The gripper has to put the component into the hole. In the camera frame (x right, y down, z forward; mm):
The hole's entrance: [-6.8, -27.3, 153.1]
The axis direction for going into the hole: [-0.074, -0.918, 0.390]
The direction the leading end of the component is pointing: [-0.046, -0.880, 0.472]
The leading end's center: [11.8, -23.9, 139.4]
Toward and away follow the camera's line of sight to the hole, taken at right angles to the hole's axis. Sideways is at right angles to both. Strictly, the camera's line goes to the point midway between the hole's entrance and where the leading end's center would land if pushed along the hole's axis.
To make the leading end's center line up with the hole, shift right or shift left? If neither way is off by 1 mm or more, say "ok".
Left

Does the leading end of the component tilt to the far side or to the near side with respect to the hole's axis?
Far side

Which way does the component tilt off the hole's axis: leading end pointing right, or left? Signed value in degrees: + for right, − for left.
+1

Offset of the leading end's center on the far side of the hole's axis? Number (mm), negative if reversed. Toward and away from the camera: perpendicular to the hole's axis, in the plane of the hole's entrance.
-10.0
